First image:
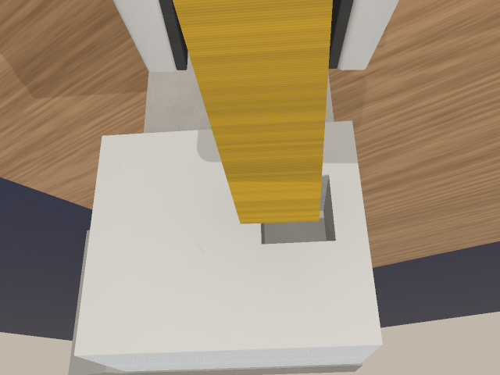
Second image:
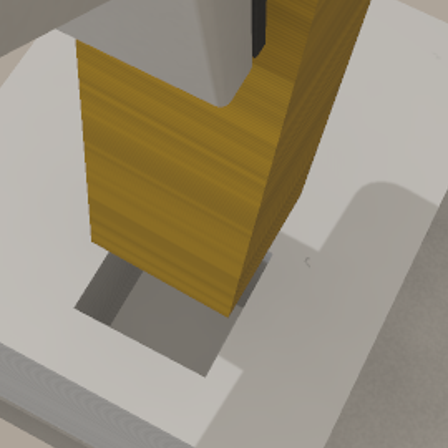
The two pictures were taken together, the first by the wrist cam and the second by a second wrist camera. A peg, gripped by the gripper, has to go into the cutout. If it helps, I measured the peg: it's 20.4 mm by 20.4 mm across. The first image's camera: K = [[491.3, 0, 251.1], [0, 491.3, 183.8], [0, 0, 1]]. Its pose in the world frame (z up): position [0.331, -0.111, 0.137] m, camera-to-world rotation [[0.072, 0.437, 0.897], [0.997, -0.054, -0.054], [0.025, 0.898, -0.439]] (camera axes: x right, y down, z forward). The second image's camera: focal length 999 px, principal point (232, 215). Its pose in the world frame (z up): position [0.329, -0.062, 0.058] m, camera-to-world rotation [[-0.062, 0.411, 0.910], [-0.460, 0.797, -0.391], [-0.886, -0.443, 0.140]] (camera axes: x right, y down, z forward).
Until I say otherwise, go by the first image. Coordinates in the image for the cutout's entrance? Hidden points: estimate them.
(296, 208)
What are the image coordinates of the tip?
(278, 189)
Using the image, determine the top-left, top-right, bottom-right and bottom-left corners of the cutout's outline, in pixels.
(259, 178), (328, 174), (335, 240), (261, 244)
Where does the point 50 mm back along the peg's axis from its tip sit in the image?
(265, 66)
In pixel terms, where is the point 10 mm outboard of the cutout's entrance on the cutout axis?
(296, 194)
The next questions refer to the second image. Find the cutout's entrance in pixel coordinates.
(175, 280)
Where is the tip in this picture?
(197, 221)
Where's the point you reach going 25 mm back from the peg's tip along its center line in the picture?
(212, 129)
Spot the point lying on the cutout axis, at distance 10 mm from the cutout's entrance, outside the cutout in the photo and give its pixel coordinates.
(176, 254)
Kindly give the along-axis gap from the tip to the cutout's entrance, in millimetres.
12.0 mm
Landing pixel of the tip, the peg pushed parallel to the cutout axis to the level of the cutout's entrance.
(195, 255)
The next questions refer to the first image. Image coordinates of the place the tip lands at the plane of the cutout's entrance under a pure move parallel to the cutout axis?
(279, 207)
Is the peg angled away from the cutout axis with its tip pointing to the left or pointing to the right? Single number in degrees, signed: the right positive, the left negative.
1.5
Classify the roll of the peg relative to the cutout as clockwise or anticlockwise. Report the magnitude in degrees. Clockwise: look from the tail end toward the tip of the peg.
clockwise, 1.5°
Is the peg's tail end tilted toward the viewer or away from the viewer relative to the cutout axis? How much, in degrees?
away, 1.4°
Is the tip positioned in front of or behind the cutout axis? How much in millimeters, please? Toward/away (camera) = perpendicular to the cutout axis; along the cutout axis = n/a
behind, 0.5 mm
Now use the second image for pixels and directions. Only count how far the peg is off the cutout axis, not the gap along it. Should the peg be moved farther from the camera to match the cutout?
No
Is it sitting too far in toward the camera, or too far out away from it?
Too far out away from it
